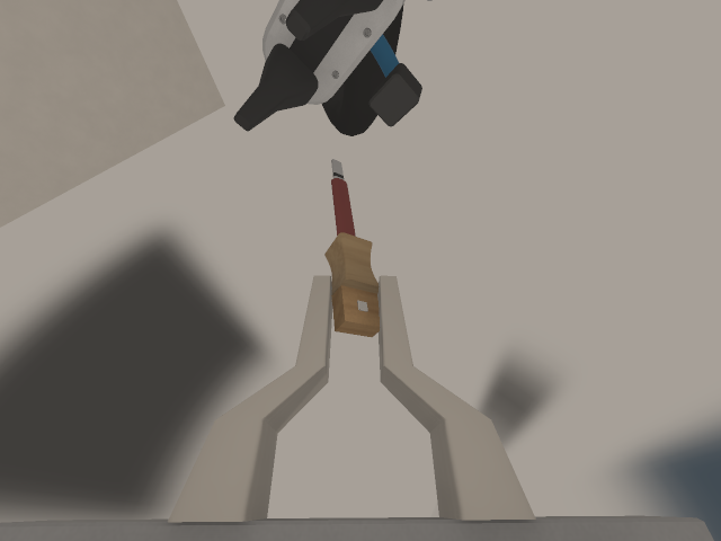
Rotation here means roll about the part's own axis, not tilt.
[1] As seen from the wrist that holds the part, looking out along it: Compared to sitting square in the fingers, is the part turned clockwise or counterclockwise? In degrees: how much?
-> clockwise, 30°
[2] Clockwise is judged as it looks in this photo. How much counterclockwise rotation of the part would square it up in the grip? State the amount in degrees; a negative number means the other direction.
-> +30
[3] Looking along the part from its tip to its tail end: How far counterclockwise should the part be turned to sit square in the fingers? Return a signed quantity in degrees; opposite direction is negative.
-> -30
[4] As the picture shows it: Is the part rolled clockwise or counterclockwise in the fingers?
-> clockwise
